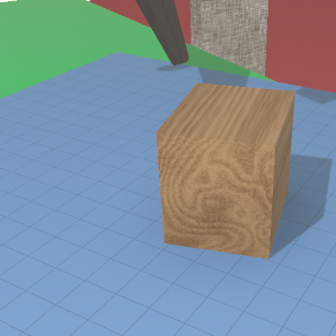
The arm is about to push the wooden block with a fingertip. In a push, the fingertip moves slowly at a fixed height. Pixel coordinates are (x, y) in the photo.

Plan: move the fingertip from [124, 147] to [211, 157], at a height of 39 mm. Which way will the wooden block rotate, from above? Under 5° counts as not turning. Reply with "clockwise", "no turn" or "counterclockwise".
counterclockwise
